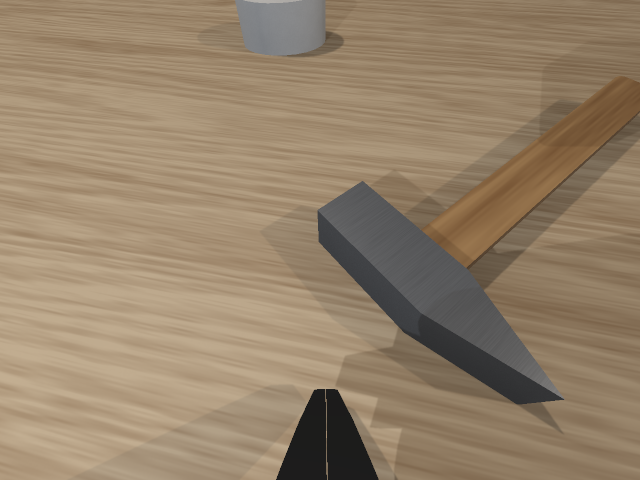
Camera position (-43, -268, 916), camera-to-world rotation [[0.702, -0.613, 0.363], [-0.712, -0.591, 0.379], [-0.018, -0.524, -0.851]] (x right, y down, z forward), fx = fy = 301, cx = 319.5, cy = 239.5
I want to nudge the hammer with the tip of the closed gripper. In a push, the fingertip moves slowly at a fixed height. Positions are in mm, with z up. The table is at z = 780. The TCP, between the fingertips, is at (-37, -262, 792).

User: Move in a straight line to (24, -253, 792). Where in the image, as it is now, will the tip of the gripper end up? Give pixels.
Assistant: (405, 274)

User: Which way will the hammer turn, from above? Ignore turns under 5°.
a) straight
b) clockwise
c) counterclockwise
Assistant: a
